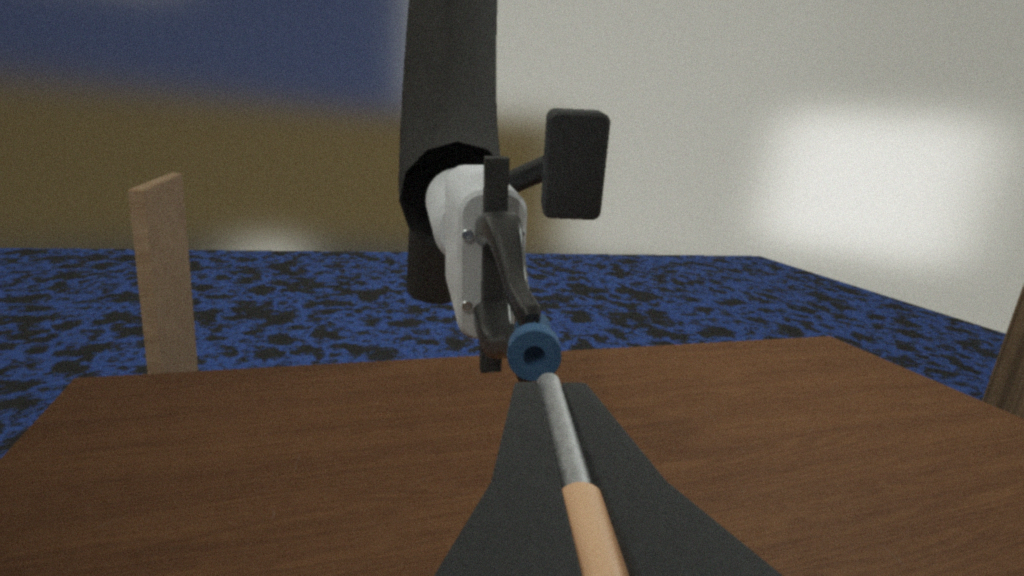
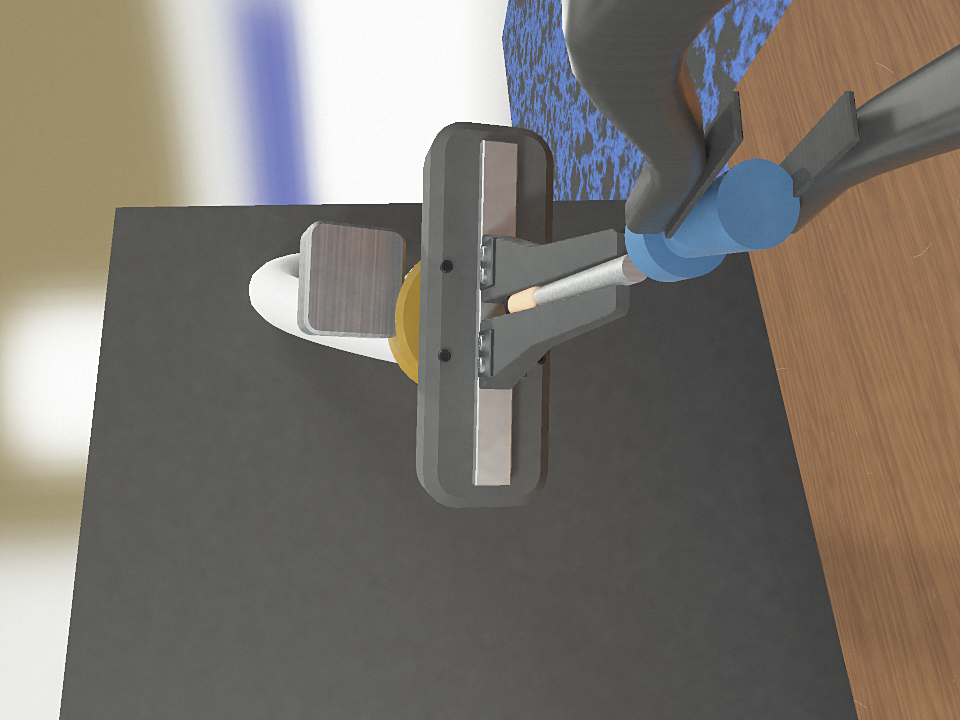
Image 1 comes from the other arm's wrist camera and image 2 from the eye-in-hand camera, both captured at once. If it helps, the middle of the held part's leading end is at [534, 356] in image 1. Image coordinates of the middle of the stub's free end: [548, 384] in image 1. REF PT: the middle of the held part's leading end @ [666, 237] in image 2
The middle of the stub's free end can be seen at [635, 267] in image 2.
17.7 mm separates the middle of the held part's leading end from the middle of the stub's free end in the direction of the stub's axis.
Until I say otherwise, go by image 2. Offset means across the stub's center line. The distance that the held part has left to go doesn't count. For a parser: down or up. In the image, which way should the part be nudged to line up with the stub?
down

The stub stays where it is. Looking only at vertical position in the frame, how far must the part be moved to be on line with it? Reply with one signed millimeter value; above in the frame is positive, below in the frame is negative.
-3.6 mm

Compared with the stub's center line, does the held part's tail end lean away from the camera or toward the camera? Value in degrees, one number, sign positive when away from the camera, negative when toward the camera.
-4.0

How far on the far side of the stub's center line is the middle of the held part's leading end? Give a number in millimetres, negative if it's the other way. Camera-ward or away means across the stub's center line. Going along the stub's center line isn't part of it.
-1.4

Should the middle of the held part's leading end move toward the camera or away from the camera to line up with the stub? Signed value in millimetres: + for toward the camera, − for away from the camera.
-1.4
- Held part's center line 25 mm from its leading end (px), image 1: [532, 332]
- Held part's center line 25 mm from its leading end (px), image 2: [741, 210]
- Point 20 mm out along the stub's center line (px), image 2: [685, 251]
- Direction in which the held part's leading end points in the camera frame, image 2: [-0.17, -0.01, 0.99]
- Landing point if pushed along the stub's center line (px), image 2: [624, 253]
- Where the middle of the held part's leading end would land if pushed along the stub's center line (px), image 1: [538, 374]

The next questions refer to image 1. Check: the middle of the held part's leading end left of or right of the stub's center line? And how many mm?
Left, 2.1 mm
